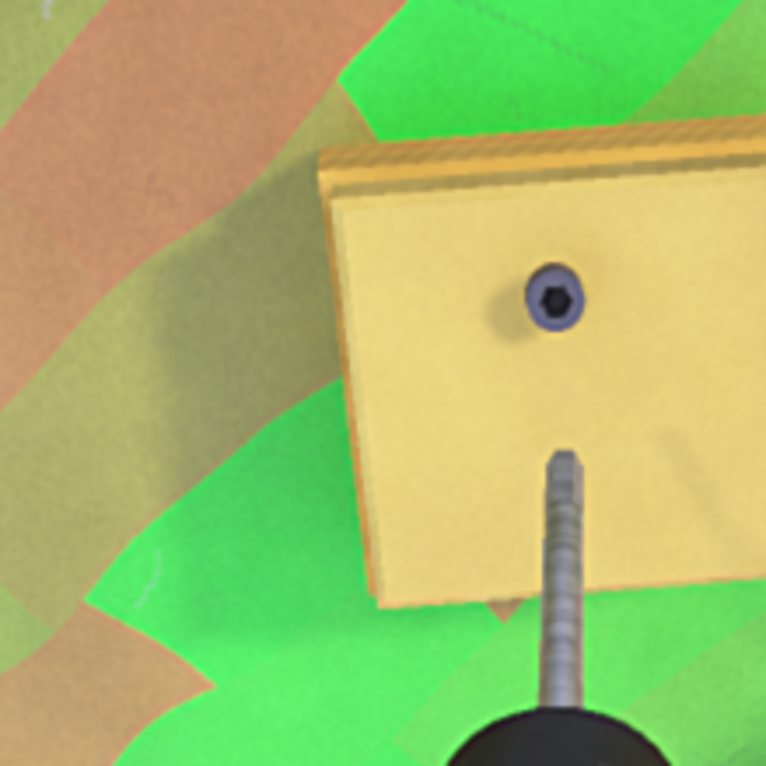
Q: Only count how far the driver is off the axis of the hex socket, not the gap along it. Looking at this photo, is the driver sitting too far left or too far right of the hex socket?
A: It's sitting too far left.

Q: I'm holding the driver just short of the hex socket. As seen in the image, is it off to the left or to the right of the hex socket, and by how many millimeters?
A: To the left, 2.2 mm

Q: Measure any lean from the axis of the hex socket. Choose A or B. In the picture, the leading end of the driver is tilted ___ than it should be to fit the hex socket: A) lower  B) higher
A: B

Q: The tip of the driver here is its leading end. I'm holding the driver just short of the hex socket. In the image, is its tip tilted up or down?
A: Up

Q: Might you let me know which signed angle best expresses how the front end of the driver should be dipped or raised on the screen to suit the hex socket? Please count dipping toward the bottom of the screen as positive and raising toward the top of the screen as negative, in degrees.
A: +6°

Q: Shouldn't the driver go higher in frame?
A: Yes

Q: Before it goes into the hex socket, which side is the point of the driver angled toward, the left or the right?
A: It's angled toward the right.

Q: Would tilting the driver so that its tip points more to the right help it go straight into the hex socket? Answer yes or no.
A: no

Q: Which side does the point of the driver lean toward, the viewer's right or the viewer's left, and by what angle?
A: The viewer's right, 4°
